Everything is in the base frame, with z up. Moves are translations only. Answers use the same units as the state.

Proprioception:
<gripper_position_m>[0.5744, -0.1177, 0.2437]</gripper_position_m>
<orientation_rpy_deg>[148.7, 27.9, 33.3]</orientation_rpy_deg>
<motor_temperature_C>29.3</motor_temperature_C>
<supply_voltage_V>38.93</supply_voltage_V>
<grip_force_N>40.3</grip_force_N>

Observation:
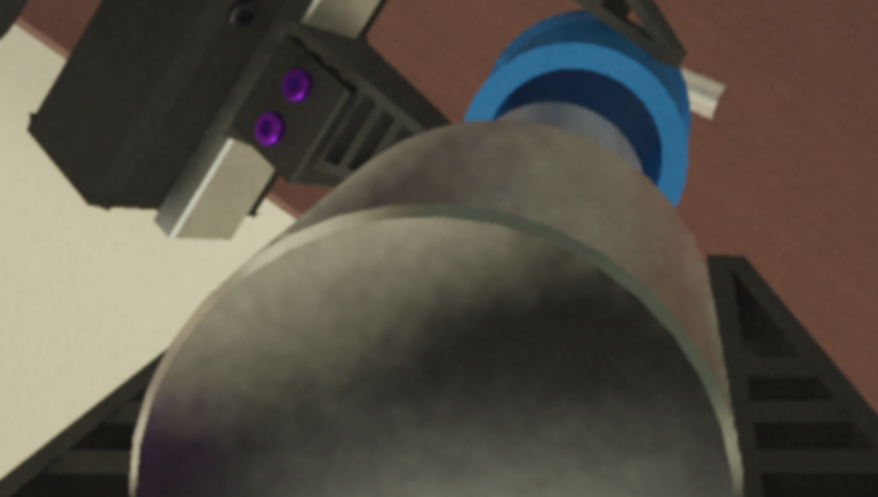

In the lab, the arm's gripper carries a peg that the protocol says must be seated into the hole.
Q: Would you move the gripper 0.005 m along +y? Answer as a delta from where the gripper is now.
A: [0.0000, 0.0050, 0.0000]
